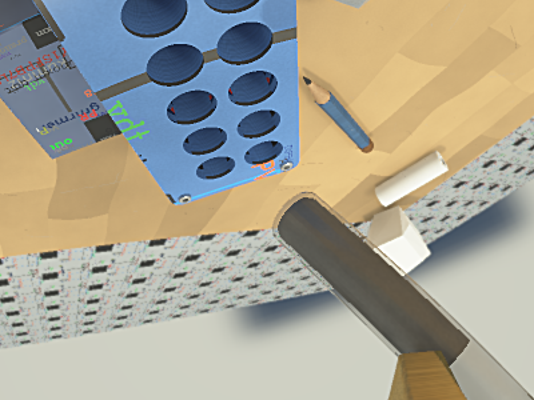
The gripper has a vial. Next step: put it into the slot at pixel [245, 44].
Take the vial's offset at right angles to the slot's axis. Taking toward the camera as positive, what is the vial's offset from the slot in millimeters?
-6.6 mm

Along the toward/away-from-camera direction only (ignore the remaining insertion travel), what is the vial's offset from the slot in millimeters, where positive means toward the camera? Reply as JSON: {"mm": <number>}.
{"mm": -6.6}

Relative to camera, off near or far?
Far

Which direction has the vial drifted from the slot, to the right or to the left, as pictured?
It has drifted to the left.

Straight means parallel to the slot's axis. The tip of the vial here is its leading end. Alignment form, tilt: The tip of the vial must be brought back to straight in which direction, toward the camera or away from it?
The tip must be brought back 4° toward the camera.

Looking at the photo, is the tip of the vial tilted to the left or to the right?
To the left.
